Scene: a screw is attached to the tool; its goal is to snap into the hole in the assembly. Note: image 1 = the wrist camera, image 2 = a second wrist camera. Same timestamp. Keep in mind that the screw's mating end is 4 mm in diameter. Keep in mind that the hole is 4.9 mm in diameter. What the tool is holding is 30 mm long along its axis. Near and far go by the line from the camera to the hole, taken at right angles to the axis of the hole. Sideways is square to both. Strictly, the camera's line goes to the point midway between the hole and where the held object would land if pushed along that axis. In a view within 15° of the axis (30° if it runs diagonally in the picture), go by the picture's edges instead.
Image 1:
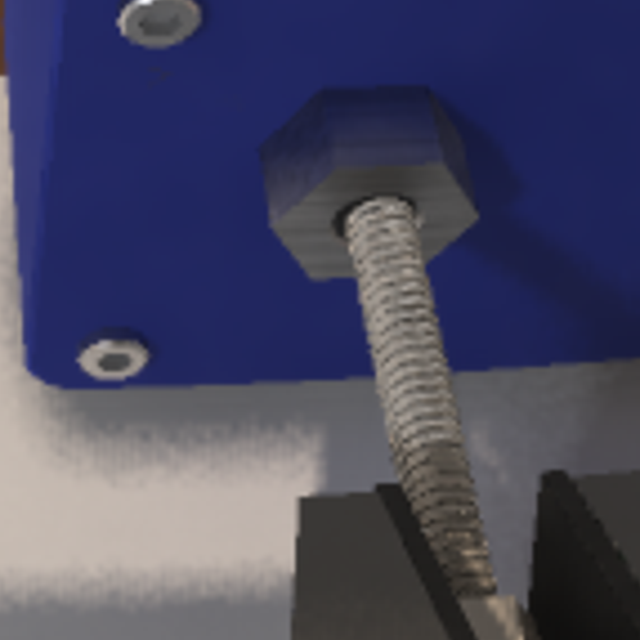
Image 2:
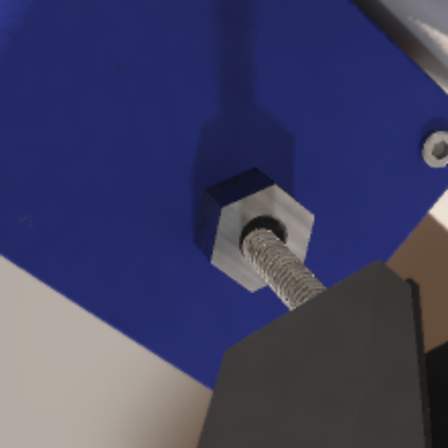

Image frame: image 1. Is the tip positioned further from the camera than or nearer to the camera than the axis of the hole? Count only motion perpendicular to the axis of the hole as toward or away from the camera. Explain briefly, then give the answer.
Image 1: tip at (379, 217), hole at (376, 223)
Image 2: tip at (259, 245), hole at (263, 239)
Let g be the gap along the axis, d the offset away from image 1's camera, and s the offset to the right in image 1
s ≈ 0.2 mm
In image 1 it looks -0.3 mm out along the axis: 0.81 g + 0.59 d = -0.3
In image 2 it looks -0.7 mm across the axis (right is positive): 0.93 d - 0.38 s = -0.7
Solving: g = 0.1 mm, d = -0.7 mm
So: nearer
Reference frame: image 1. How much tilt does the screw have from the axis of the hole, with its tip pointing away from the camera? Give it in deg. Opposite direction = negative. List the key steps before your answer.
Tip at (379, 217)
20 mm back along its center line: (441, 510)
If it were straight, that would be at (436, 514)
The difference has a component of 2.4 px nearer to the camera
At about 9.13 px/mm, that's 2.4 / 9.13 = 0.3 mm
Its back end leans asin(0.3 / 20) = 1° that way, so its tip points further from the camera
So: +1
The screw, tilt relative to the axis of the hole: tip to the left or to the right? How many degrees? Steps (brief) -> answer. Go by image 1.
Tip at (379, 217)
20 mm back along its center line: (441, 510)
If it were straight, that would be at (436, 514)
The difference has a component of 5.7 px to the right
At about 19.56 px/mm, that's 5.7 / 19.56 = 0.3 mm
Its back end leans asin(0.3 / 20) = 1° that way, so its tip points to the left
So: left, 1°
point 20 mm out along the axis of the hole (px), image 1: (432, 518)
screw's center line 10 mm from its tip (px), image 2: (293, 283)
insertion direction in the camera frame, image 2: [-0.39, -0.43, 0.82]
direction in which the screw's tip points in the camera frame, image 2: [-0.37, -0.44, 0.82]
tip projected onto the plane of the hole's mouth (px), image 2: (258, 244)
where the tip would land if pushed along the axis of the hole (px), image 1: (378, 215)
